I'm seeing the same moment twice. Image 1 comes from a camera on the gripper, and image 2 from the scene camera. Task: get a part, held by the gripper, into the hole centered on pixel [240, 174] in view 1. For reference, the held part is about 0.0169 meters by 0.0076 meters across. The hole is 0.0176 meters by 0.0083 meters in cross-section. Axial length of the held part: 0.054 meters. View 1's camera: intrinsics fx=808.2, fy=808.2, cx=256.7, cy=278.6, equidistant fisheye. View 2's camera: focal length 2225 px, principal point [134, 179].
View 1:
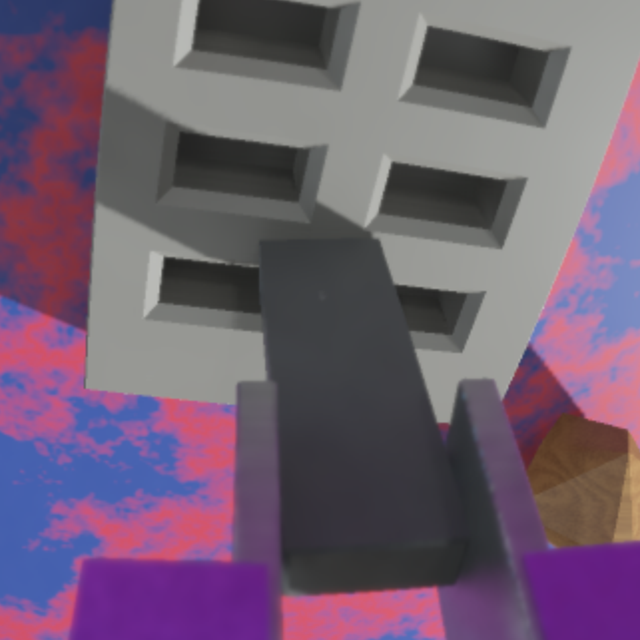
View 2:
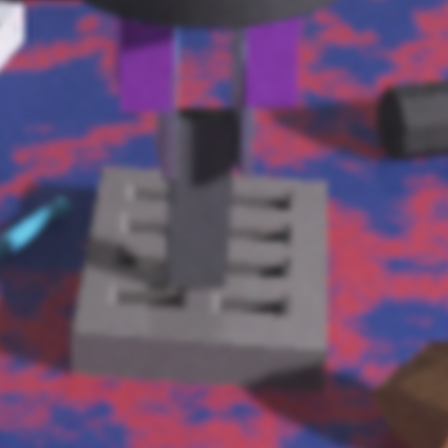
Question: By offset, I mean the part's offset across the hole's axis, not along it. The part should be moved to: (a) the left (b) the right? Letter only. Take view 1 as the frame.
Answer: a
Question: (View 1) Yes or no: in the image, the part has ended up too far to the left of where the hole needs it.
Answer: No
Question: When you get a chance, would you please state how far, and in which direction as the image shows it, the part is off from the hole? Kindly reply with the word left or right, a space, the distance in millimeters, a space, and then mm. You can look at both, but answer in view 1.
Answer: right 9.1 mm
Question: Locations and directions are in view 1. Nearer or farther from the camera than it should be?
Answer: farther
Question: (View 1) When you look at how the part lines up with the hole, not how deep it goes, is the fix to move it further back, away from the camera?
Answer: No
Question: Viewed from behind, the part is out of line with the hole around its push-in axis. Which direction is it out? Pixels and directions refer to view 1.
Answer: Counterclockwise
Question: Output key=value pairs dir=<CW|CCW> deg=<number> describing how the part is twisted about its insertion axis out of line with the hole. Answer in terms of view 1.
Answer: dir=CCW deg=10
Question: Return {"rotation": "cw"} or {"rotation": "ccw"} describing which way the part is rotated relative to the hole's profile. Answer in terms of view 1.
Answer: {"rotation": "ccw"}
